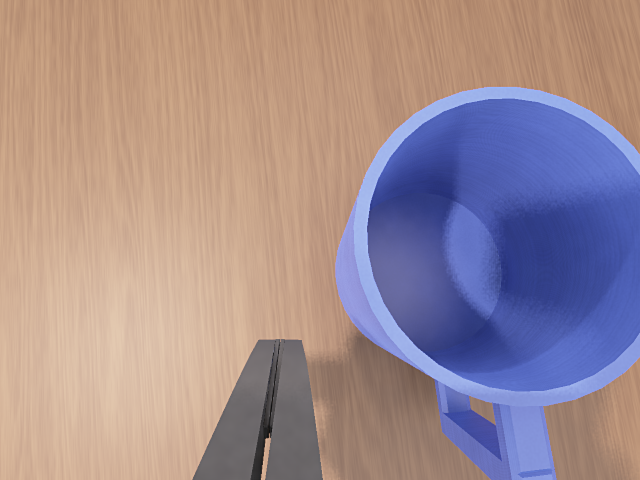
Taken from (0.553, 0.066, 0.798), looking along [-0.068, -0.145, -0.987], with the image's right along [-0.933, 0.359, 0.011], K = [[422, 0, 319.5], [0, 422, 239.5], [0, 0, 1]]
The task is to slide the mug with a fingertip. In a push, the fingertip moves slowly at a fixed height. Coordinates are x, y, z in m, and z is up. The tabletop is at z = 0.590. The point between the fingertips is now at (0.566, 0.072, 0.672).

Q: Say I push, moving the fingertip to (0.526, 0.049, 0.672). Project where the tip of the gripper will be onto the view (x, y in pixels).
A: (375, 223)

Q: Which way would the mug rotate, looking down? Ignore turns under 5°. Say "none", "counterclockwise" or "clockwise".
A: clockwise

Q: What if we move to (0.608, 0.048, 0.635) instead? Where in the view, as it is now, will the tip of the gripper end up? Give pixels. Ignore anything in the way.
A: (162, 317)

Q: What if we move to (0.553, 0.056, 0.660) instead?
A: (301, 278)

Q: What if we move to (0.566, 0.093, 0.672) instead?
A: (306, 416)

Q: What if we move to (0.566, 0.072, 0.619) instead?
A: (290, 333)

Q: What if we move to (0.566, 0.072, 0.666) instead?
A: (281, 342)

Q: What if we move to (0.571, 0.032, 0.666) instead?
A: (223, 229)

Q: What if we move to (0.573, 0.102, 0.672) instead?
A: (293, 454)
